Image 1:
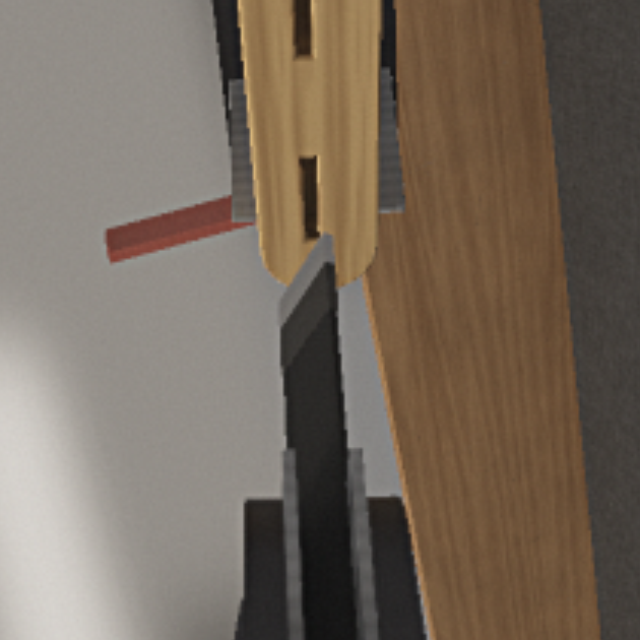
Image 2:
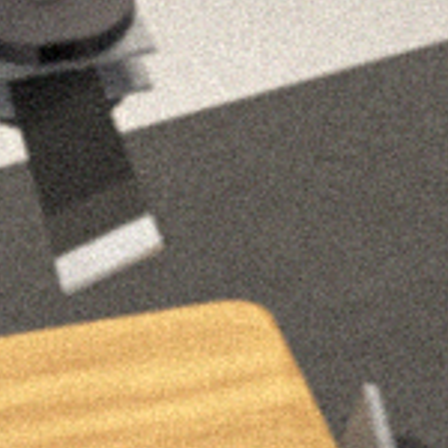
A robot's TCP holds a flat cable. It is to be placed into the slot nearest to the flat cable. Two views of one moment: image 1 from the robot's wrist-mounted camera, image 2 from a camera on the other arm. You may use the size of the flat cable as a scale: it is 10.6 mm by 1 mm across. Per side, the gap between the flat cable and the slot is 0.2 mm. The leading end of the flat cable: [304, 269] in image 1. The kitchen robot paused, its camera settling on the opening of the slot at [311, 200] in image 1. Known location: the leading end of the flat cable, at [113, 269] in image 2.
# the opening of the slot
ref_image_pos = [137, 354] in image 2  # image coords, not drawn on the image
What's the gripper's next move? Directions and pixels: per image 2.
Tilt the flat cable's back end 2° to the left, pivoting on its leading end. Roll it 27° anticlockwise, as seen from its back end. Move the flat cable 0.8 mm to the left and 0.9 mm away from the viewer. Then guide it straight in.

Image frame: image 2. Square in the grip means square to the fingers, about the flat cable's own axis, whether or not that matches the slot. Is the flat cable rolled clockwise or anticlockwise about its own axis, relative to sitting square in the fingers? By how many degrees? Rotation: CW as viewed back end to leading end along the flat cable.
clockwise, 24°
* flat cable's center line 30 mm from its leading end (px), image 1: [319, 522]
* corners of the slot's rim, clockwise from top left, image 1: [302, 158], [316, 157], [319, 240], [305, 241]
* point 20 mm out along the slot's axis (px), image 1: [321, 336]
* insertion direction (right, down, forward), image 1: [-0.01, -0.77, 0.64]
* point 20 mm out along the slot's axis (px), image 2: [82, 211]
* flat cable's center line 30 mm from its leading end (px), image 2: [52, 84]
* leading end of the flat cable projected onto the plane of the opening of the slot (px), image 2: [143, 346]
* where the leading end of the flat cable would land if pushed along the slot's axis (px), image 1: [300, 204]

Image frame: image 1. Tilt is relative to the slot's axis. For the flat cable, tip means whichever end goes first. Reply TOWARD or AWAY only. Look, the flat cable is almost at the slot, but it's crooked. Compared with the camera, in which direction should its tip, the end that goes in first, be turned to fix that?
AWAY

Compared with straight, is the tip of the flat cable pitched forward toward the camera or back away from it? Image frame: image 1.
The tip is pitched forward toward the camera.
